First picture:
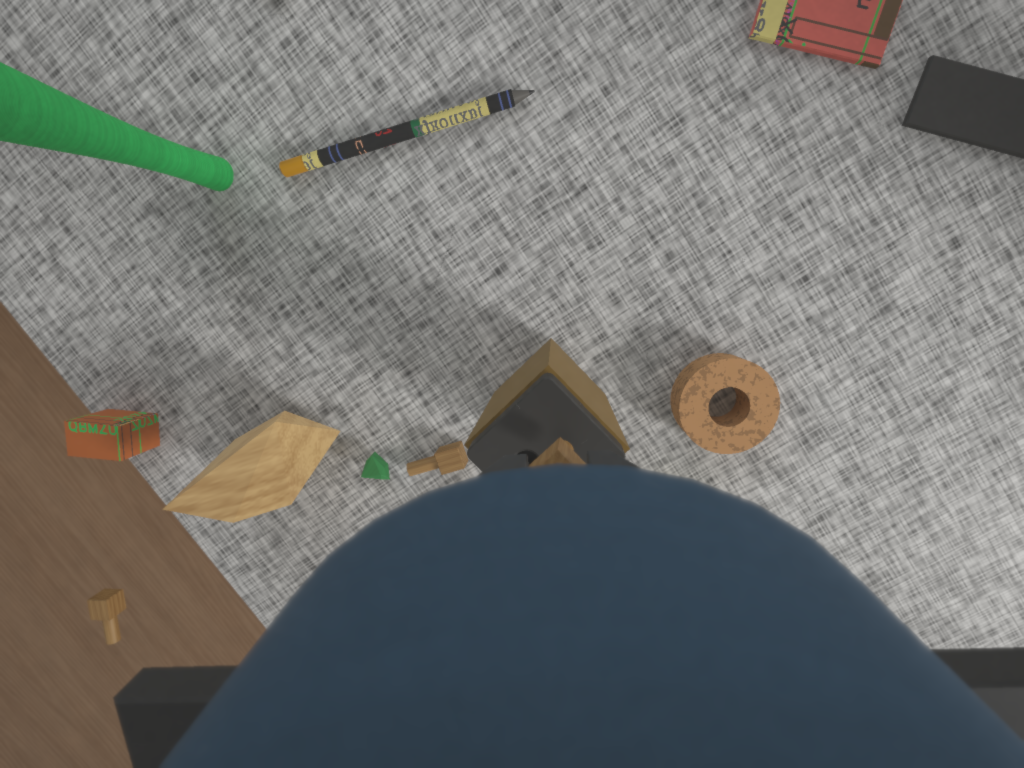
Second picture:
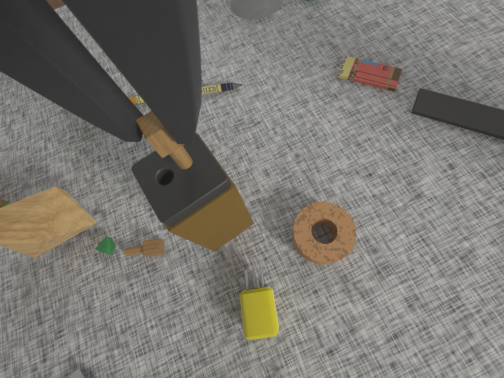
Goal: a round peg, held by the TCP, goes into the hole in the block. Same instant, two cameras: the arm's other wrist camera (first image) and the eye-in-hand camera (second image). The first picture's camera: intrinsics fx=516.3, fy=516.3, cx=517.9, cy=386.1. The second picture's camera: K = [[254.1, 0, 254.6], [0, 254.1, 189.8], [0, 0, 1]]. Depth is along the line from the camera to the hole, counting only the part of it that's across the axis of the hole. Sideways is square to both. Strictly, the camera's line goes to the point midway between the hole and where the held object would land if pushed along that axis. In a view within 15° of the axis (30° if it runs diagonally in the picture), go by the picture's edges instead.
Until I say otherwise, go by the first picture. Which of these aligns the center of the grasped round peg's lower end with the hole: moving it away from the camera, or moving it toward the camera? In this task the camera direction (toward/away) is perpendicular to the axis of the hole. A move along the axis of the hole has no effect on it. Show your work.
The first picture: tip at (562, 451), hole at (526, 463)
The second picture: tip at (185, 162), hole at (164, 176)
Let g be the gap along the axis, d the offset away from the first picture's camera, and s the offset to the right in the first picture
s ≈ 12.6 mm
In the first picture it looks -6.6 mm out along the axis: 0.34 g + 0.94 d - 0.09 s = -6.6
In the second picture it looks -2.7 mm out along the axis: 0.56 g - 0.38 d - 0.74 s = -2.7
Solving: g = 6.3 mm, d = -8.1 mm
Answer: Away

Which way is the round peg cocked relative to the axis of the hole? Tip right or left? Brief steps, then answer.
Tip at (562, 451)
10 mm back along its center line: (560, 458)
If it were straight, that would be at (562, 460)
The difference has a component of 1.7 px left
At about 3.0 px/mm, that's 1.7 / 3.0 = 0.6 mm
Its tail end leans asin(0.6 / 10) = 3° that way, so its tip points right
Answer: Right

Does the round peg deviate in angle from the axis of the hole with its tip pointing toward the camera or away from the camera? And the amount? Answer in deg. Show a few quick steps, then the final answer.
If it were straight, the round peg would be seen about 18° from end-on
It's seen about 14° from end-on
Its tail end leans 18 - 14 = 4° toward the camera, so its tip points away from the camera
Answer: Away, 4°
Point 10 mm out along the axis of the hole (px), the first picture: (524, 473)
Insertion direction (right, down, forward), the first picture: [0.07, -0.19, 0.98]
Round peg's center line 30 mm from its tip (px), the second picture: (159, 127)
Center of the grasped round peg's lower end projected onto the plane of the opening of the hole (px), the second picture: (189, 167)
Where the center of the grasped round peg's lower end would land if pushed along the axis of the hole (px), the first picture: (561, 445)

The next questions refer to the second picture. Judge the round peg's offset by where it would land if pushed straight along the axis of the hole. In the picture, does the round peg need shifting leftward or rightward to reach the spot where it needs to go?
It needs shifting leftward.

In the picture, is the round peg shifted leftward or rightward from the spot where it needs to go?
It's shifted rightward.
